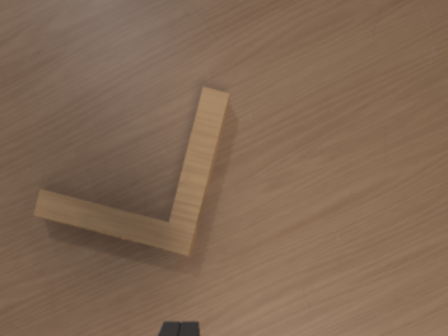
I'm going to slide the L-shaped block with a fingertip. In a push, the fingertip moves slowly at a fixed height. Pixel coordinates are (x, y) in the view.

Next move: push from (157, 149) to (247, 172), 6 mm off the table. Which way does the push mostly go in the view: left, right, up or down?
right

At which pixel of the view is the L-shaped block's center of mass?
(155, 195)

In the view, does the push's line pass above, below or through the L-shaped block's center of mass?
Above it

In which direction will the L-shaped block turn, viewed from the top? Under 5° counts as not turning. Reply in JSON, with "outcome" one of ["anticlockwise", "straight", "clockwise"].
{"outcome": "clockwise"}
